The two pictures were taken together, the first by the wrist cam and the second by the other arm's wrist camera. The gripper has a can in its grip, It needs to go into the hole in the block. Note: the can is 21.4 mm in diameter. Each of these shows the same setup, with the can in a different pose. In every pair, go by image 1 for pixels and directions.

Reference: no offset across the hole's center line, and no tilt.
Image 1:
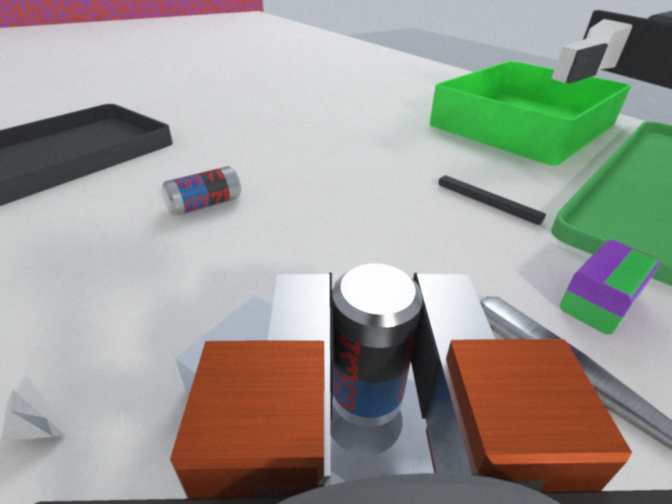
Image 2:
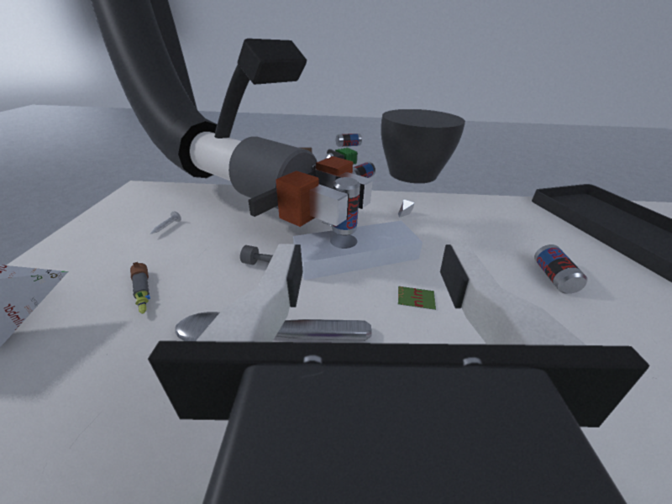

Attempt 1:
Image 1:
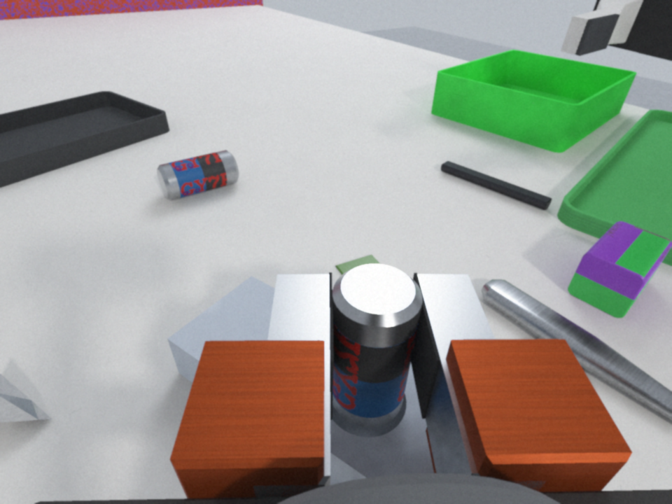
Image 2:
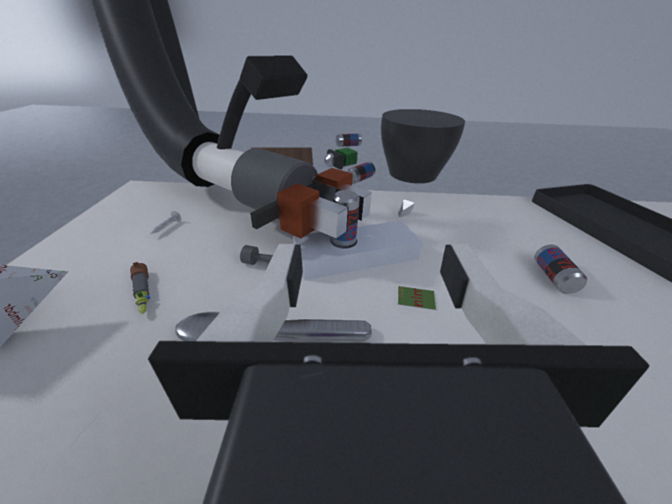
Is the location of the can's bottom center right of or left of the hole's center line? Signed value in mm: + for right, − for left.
0
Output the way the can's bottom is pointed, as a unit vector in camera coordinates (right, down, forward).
[-0.02, 0.80, 0.60]
